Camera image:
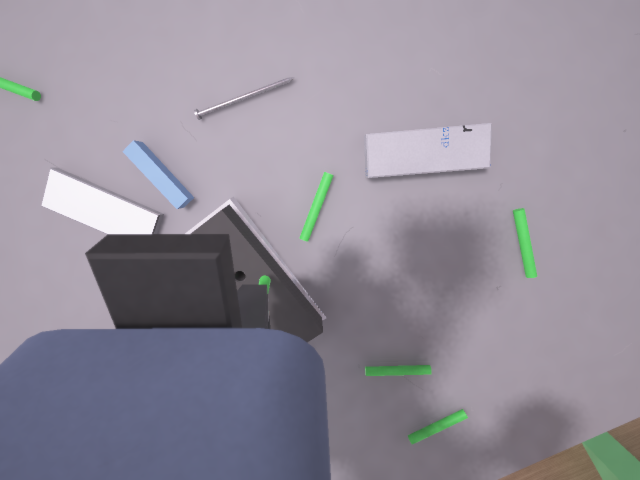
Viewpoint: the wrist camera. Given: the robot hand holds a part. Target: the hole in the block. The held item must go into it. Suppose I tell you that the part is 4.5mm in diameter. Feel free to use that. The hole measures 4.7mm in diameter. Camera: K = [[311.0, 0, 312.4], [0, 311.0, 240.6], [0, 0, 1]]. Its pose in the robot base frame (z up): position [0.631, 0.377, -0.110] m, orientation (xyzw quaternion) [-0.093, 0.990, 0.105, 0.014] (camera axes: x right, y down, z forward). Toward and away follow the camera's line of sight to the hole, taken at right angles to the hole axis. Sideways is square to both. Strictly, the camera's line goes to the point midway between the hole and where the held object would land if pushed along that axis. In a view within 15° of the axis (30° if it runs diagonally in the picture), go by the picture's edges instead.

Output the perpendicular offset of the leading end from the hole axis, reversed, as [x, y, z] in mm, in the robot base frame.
[11.3, 2.5, 0.7]

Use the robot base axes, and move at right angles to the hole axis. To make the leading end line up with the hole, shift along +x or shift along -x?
+x

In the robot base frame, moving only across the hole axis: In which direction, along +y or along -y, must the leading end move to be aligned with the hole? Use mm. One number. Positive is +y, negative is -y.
+2

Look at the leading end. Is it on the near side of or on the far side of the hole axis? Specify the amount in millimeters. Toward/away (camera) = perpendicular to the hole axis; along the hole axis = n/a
near side, 5 mm

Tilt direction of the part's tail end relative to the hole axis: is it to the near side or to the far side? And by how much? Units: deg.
Unclear from this view: probably between 12 deg to the near side and 30 deg to the far side. I'd look again from closer, or from another side.

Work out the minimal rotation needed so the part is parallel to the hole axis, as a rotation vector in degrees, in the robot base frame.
[12, 2, 1]

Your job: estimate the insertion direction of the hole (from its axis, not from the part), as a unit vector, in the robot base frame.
[0.07, -0.07, -0.99]
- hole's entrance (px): (239, 276)
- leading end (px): (265, 280)
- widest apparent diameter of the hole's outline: 11 px
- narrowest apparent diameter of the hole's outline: 10 px
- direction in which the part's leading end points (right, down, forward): [-0.01, -0.49, 0.87]
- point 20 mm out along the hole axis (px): (228, 297)
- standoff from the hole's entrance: 5 mm
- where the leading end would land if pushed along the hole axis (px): (266, 275)
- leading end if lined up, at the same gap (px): (237, 280)
